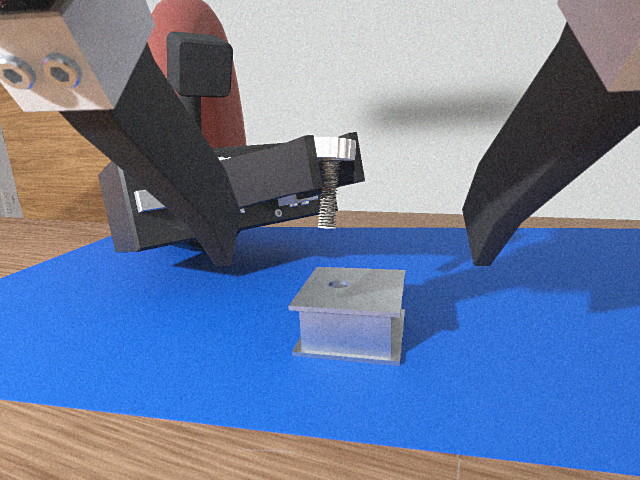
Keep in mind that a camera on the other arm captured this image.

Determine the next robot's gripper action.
Swing the gripped part's rear end 6° left and 8° toward the camera, pivoting on its leading end. Move the gripped part 4.1 mm right and 0.9 mm toward the camera. Then guide it straight in.
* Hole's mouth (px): [338, 284]
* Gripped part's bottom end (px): [327, 227]
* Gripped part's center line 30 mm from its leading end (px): [331, 154]
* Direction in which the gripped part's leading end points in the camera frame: [-0.06, 0.99, 0.13]
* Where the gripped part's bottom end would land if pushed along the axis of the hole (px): [329, 283]
